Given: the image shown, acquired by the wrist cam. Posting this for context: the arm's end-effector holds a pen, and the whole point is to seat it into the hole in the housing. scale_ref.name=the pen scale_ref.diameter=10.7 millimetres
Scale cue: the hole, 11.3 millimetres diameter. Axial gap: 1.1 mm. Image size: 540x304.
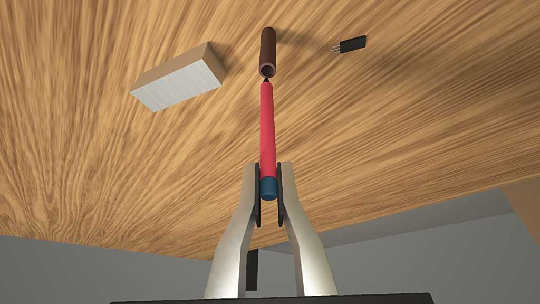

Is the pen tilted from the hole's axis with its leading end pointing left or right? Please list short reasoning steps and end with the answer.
Leading end at (266, 76)
50 mm back along its center line: (267, 115)
If it were straight, that would be at (264, 116)
The difference has a component of 2.4 px right
At about 1.31 px/mm, that's 2.4 / 1.31 = 1.8 mm
Its back end leans asin(1.8 / 50) = 2° that way, so its leading end points left
Final answer: Left
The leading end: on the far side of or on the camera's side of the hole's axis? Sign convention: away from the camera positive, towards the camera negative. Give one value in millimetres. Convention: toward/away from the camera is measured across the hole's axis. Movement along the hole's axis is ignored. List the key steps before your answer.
Leading end at (266, 76), hole at (267, 71)
Gap along the axis ≈ 1.1 mm
Pushed straight in, it lands at (266, 76)
Its miss has a component of 5.1 px away from the camera
Scale that way ≈ 0.98 px/mm
Offset = 5.1 / 0.98 = 5.2 mm
Final answer: +5.2
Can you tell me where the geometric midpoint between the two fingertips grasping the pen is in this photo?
(268, 171)
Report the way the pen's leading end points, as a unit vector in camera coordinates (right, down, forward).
[-0.02, -0.81, 0.59]
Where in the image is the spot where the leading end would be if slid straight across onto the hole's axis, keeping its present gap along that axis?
(267, 71)
